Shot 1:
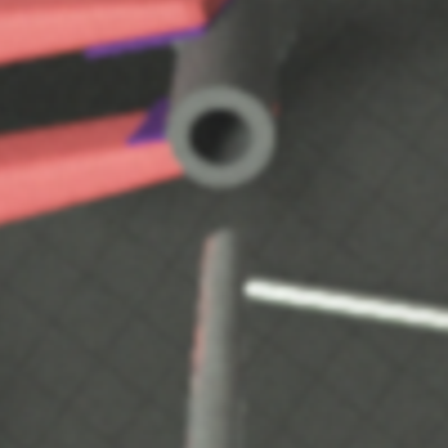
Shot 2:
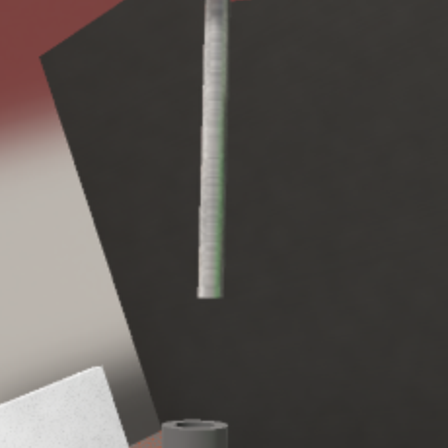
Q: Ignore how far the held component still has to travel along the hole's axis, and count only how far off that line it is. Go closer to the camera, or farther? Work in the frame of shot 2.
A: Closer.
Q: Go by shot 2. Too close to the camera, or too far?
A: Too far.
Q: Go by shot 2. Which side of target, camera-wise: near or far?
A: Far.
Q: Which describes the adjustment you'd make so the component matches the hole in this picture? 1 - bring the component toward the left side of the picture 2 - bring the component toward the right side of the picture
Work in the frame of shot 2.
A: 1
